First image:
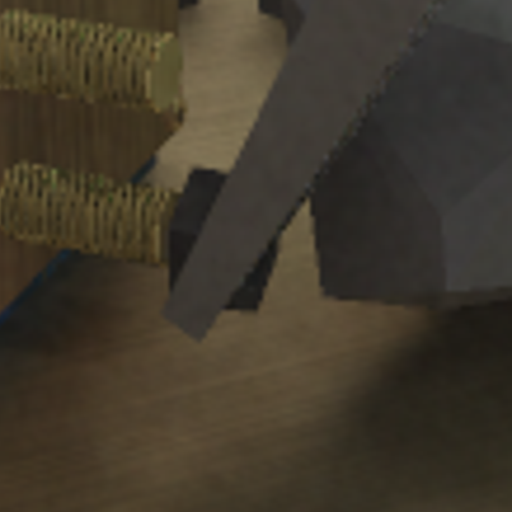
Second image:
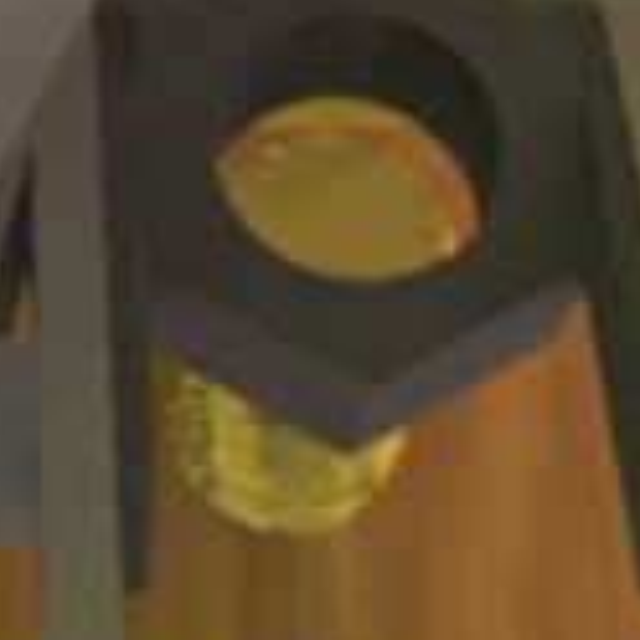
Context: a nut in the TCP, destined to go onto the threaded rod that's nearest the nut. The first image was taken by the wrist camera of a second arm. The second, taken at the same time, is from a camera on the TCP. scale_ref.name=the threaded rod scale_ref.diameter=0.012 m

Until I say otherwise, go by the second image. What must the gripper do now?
It's lined up and straight, so push it straight on.
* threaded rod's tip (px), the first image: (172, 229)
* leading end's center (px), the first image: (192, 233)
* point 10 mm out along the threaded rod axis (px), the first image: (233, 240)
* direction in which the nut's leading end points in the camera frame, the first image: [-0.91, -0.09, 0.40]
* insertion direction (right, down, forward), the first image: [-0.91, -0.09, 0.40]
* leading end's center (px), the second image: (339, 225)
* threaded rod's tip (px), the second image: (329, 251)
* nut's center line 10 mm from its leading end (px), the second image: (359, 144)
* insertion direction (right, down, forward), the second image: [0.00, 0.42, 0.91]
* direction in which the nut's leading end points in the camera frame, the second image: [0.00, 0.42, 0.91]
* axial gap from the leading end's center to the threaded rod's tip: 3 mm
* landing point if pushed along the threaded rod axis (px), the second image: (332, 252)
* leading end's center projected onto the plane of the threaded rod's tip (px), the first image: (171, 229)
